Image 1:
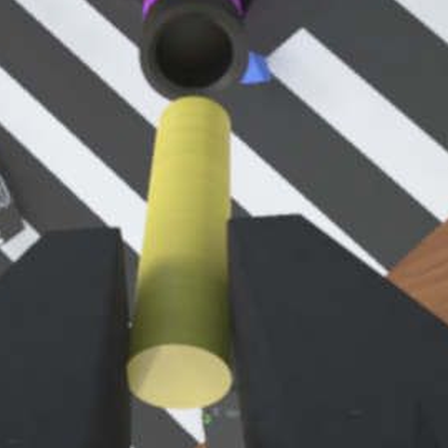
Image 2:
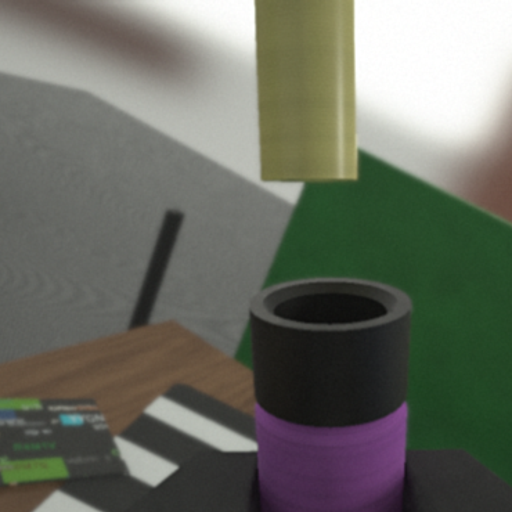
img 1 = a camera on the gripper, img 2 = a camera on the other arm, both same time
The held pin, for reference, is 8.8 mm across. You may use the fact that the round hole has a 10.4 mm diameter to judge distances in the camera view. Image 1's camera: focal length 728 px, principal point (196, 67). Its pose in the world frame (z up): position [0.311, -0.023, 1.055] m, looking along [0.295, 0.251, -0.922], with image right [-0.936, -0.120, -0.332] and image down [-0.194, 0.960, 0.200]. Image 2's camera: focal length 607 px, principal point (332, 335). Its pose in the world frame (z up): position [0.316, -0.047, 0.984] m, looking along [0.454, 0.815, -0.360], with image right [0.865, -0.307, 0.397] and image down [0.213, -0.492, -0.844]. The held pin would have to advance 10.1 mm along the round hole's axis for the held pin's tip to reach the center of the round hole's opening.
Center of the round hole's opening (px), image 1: (194, 56)
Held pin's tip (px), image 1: (194, 126)
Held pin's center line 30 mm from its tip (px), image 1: (180, 337)
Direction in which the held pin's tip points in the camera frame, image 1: [0.04, -0.54, 0.84]
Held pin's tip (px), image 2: (308, 180)
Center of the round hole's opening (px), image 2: (330, 300)
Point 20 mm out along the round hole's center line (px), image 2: (328, 58)
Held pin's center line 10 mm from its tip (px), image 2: (306, 63)
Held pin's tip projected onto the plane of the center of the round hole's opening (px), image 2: (310, 285)
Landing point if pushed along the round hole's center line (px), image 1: (192, 90)
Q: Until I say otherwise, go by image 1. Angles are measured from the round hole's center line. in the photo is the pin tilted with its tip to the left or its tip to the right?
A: right
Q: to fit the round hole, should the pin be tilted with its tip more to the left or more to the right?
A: left
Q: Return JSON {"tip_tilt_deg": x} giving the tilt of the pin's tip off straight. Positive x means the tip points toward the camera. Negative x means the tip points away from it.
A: {"tip_tilt_deg": 9}
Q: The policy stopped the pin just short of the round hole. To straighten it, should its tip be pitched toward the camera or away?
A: Its tip should be pitched away from the camera.
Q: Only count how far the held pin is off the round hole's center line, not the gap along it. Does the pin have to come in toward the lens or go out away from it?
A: in
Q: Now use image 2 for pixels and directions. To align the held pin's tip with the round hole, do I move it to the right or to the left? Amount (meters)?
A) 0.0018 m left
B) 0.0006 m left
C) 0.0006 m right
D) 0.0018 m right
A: D
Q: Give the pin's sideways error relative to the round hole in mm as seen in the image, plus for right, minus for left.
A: -1.8 mm
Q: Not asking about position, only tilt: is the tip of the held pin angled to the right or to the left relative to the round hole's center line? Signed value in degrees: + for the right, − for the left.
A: 0
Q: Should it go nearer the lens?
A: Yes
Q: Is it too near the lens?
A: No
